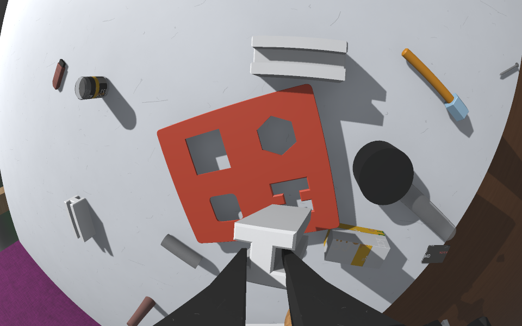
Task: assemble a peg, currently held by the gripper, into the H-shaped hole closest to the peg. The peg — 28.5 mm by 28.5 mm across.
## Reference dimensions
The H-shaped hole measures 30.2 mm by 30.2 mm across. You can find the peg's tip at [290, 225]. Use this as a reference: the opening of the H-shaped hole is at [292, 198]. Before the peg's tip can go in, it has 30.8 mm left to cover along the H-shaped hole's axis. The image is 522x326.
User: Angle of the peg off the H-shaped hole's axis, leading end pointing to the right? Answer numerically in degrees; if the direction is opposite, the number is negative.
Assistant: +9
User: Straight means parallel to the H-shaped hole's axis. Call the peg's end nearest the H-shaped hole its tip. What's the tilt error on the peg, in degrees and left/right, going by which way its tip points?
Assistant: 9° right
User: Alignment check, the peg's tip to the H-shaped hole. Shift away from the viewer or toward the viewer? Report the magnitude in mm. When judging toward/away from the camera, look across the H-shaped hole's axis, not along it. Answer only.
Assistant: 7 mm toward
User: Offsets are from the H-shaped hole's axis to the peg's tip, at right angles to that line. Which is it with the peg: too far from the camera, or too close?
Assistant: Too far from the camera, 7 mm.
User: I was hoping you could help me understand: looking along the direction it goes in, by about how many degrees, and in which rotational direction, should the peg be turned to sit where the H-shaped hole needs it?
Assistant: 15° counterclockwise
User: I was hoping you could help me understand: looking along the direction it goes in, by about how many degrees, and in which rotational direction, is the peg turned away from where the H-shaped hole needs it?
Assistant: 15° clockwise
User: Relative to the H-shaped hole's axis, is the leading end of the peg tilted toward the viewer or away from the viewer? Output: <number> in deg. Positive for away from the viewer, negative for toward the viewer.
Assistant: +18
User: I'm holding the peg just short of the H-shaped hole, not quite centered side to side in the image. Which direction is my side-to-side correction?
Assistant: Leftward.
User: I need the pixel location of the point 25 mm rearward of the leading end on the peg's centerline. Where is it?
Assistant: [282, 234]
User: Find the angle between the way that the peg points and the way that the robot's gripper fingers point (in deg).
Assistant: 25
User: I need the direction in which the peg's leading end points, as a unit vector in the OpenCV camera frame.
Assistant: [0.33, 0.04, 0.94]
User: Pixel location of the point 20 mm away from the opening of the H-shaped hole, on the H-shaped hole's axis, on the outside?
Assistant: [290, 209]
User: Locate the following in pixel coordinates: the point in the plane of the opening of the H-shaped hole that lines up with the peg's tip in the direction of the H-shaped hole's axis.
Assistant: [293, 206]
